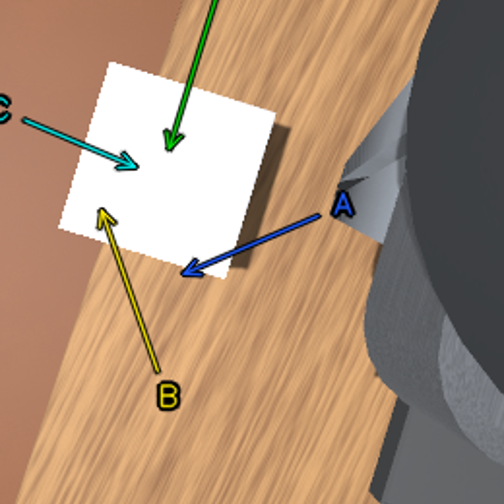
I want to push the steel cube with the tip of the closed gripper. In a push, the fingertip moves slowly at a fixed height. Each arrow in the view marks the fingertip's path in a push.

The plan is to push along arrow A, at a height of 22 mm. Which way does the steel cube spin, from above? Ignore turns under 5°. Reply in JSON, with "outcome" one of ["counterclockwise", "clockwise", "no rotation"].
{"outcome": "clockwise"}
